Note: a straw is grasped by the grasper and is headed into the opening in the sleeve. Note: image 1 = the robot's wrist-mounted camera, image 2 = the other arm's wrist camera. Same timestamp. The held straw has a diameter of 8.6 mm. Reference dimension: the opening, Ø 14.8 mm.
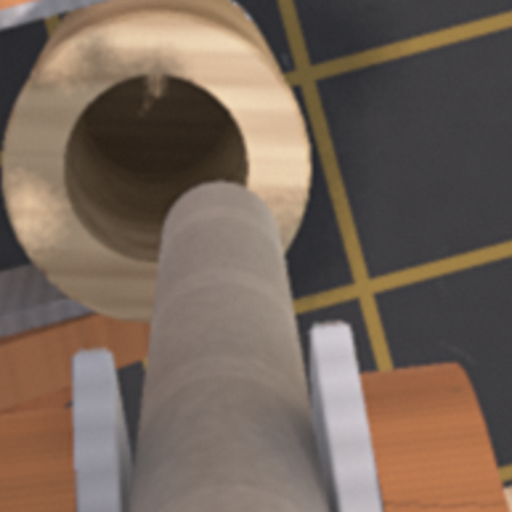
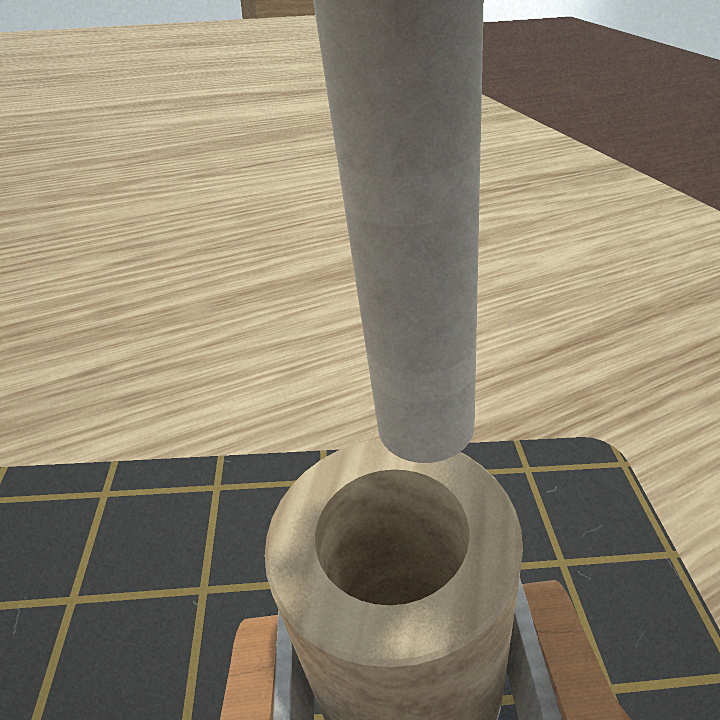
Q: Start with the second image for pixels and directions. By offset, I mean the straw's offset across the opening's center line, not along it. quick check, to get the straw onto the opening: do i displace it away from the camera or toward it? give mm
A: toward the camera, 4 mm

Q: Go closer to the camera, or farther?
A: Closer.

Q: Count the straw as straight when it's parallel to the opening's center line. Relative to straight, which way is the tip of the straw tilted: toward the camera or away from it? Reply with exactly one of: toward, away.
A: away

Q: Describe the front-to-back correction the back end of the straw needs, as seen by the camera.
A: Leaning away from the camera

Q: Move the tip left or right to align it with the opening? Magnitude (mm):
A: 4 mm left

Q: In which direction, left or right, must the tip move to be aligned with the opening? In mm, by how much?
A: 4 mm left

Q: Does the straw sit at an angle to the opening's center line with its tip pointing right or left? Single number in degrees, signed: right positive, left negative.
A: 1

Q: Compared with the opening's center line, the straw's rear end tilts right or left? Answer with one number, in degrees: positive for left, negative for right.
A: 1
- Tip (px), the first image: (220, 242)
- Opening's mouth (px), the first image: (156, 167)
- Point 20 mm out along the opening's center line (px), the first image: (156, 235)
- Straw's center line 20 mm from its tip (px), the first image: (223, 331)
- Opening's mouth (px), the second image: (391, 530)
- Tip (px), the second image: (425, 424)
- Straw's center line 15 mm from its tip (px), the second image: (416, 285)
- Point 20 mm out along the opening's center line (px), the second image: (371, 374)
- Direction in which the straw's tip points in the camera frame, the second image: [0.10, 0.74, 0.67]
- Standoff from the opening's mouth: 10 mm
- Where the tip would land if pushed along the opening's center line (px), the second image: (429, 493)
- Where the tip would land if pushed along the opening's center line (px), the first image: (215, 208)
